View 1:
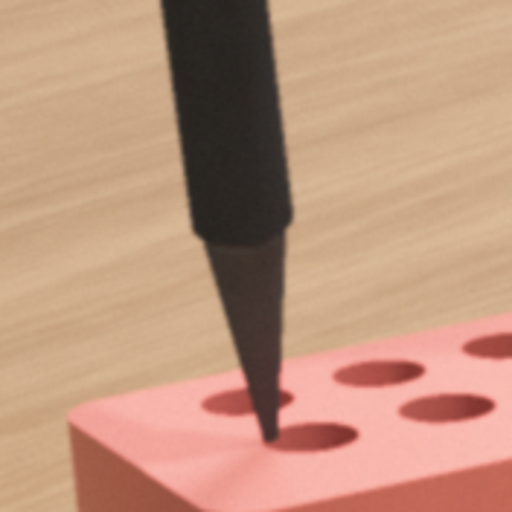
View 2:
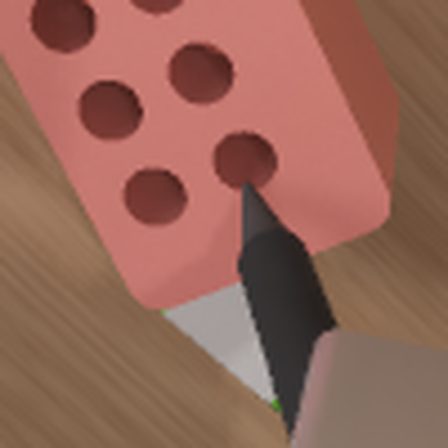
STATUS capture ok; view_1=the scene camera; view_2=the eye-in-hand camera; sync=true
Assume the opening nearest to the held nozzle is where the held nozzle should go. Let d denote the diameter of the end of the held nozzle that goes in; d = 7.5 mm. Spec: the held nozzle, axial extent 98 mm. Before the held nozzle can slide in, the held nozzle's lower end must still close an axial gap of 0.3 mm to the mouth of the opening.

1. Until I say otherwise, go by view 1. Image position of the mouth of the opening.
[310, 437]
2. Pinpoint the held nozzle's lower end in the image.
[270, 438]
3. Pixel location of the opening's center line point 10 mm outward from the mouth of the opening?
[301, 334]
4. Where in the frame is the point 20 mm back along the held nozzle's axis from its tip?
[246, 252]
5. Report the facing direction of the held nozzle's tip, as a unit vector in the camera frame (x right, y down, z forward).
[0.23, 0.83, 0.51]
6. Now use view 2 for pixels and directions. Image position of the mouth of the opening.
[244, 161]
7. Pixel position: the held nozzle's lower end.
[247, 186]
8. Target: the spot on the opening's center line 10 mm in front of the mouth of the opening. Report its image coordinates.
[235, 189]
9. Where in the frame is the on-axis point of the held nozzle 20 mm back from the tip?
[269, 250]
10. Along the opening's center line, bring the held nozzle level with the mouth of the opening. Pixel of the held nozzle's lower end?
[247, 185]
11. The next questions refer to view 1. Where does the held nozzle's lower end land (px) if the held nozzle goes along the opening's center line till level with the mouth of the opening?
[270, 441]
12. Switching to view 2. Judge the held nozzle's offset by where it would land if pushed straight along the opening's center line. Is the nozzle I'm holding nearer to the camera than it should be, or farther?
It's farther than it should be.
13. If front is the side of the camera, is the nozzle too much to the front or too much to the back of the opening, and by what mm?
Too much to the back, 3.3 mm.
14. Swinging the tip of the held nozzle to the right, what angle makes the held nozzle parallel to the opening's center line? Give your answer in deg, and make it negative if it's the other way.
15
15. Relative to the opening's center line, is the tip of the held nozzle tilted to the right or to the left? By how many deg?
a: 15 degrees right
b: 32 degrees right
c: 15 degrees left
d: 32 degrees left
c
